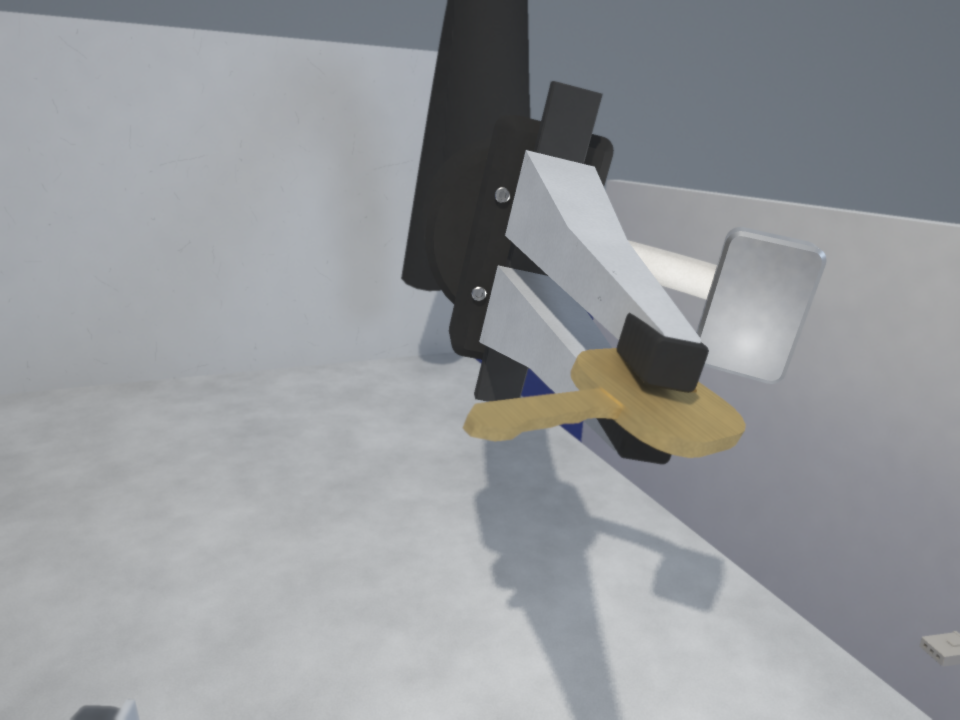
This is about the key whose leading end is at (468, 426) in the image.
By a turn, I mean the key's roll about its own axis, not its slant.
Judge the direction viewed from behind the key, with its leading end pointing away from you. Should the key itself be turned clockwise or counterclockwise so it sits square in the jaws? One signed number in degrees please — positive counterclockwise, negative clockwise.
-9.5
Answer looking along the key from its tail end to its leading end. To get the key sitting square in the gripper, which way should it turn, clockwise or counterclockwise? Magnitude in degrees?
9.5° clockwise
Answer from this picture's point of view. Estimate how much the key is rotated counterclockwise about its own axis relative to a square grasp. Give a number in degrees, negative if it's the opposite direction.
-9.5
